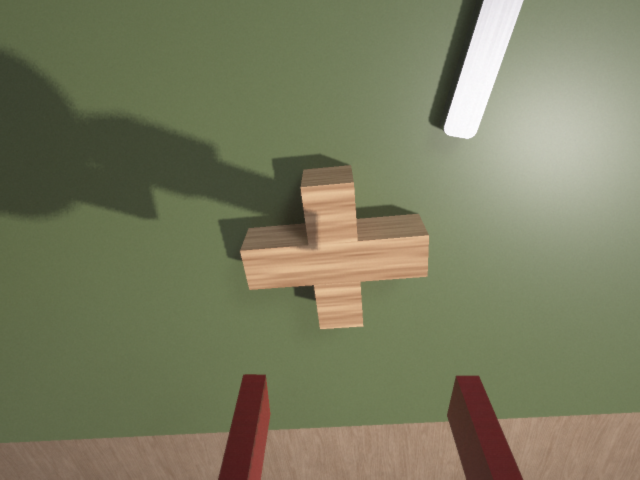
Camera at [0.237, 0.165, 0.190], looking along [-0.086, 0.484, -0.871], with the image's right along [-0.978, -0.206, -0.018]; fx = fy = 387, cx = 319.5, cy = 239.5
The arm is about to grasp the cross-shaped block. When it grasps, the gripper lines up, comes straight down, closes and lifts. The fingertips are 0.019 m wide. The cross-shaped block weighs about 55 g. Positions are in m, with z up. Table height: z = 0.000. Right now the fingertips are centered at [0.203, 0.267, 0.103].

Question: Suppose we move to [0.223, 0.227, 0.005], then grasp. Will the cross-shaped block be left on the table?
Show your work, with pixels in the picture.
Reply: Open fingertips: [266, 168] and [387, 168]
Their height above the table: 0.005 m
Way in: clear.
The fingers overlap it by 0.019 m from their tips.
Width at the pads: 0.024 m
Once gripped, the pads press on it head-on.
Weight: about 55 g
Center of mass: [334, 251], 0.040 m horizontally from the middle of where it's gripped
The pads can hold that.
Answer: No.
